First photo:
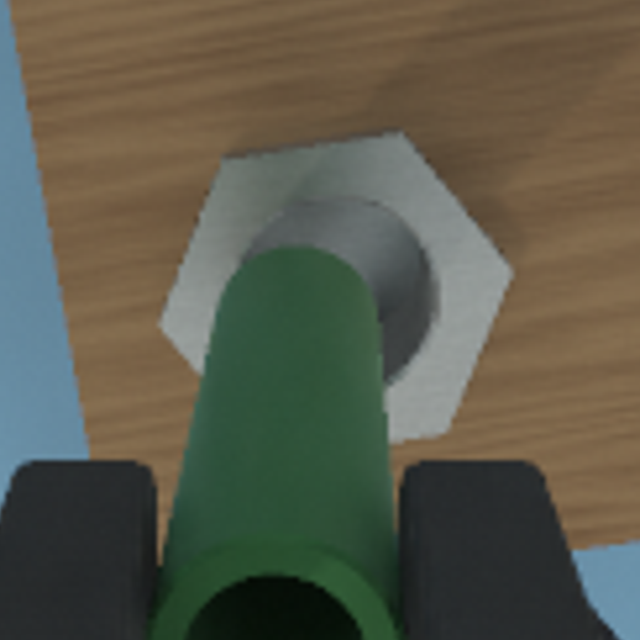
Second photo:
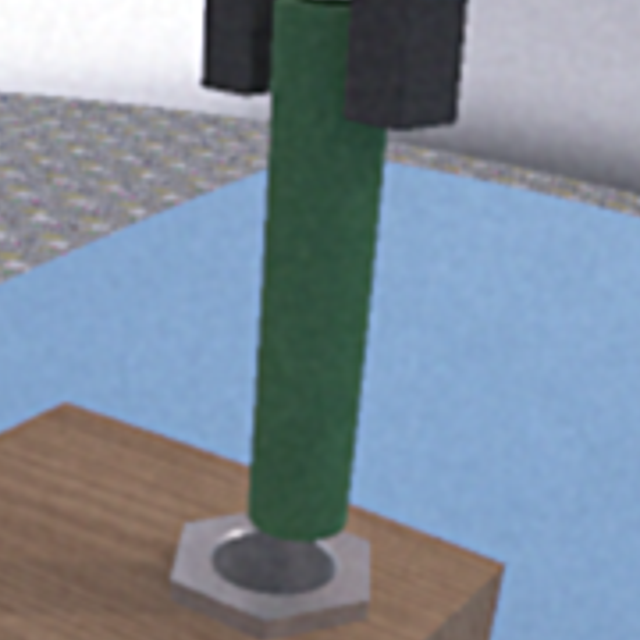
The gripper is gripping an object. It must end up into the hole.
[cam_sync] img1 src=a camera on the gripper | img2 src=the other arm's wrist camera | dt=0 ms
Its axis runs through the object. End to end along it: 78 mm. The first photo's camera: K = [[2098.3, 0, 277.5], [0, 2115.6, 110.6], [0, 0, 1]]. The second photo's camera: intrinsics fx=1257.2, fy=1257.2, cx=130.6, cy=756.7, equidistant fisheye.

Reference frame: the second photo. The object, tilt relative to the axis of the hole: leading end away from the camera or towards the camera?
Away
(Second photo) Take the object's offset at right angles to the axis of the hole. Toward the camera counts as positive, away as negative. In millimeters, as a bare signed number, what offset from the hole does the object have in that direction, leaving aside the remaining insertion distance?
2.5
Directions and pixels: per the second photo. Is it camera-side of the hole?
Yes.
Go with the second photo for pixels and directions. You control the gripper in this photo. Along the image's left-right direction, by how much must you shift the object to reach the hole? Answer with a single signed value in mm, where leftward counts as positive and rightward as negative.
+3.0 mm
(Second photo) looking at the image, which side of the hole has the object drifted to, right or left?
right
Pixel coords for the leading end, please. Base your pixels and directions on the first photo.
[296, 326]
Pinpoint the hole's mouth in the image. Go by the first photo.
[335, 298]
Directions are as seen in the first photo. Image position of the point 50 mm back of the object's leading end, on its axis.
[285, 502]
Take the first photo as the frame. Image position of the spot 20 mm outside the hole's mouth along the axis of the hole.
[341, 357]
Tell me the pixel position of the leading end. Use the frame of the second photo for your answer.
[297, 515]
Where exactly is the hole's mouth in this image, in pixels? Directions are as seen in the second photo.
[273, 559]
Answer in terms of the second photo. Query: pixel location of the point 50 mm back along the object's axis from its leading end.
[323, 203]
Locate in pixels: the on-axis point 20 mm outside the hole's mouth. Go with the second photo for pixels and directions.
[282, 447]
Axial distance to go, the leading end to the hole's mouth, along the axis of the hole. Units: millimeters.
9.9 mm
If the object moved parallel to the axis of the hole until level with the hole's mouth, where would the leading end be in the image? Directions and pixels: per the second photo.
[292, 569]
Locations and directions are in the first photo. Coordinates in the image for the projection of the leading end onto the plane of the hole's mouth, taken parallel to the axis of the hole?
[295, 298]
